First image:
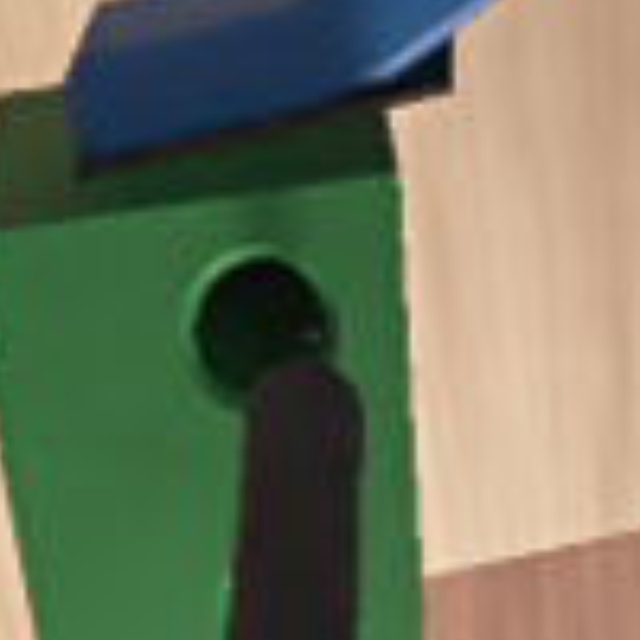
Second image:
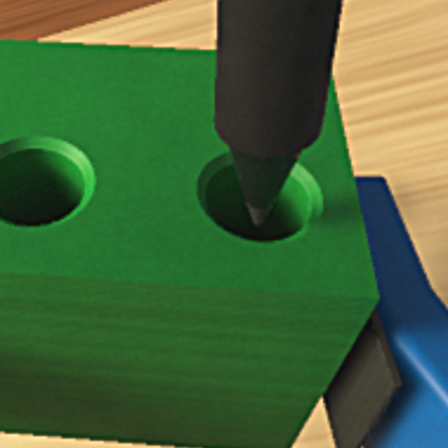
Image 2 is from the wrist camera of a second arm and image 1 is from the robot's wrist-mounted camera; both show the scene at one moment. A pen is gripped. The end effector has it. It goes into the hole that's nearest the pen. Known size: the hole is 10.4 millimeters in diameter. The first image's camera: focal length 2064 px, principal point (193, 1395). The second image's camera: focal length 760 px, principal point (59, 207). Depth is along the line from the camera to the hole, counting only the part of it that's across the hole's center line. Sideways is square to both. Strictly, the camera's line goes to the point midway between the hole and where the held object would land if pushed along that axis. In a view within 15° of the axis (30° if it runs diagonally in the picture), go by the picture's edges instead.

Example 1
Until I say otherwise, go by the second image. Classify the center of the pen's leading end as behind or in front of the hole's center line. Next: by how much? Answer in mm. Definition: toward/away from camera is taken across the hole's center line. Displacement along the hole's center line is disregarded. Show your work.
The second image: leading end at (258, 221), hole at (259, 193)
The first image: leading end at (308, 333), hole at (260, 333)
Let g be the gap along the axis, d the offset away from the second image's camera, and s the offset to the right in the second image
s ≈ 0.7 mm
In the second image it looks -2.6 mm out along the axis: 0.67 g + 0.74 d = -2.6
In the first image it looks 3.7 mm across the axis (right is positive): -0.97 d + 0.23 s = 3.7
Solving: g = 0.1 mm, d = -3.6 mm
=> in front, 3.6 mm
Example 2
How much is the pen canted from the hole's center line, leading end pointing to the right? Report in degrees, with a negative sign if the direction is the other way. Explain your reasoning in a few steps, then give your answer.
Leading end at (258, 221)
20 mm back along its center line: (274, 44)
If it were straight, that would be at (310, 56)
The difference has a component of 37.3 px to the left
At about 13.55 px/mm, that's 37.3 / 13.55 = 2.8 mm
Its tail end leans asin(2.8 / 20) = 8° that way, so its leading end points to the right
=> 8
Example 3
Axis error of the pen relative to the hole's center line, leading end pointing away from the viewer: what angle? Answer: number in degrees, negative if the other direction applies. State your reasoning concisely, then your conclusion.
If it were straight, the pen would be seen about 40° from end-on
It's seen about 43° from end-on
Its tail end leans 43 - 40 = 3° away from the viewer, so its leading end points toward the viewer
=> -3
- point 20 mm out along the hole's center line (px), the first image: (265, 439)
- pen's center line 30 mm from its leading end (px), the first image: (296, 556)
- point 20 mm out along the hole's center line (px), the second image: (309, 28)
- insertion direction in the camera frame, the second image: [0.01, 0.63, 0.77]
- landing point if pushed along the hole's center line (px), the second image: (257, 222)
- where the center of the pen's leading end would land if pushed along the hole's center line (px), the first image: (308, 332)
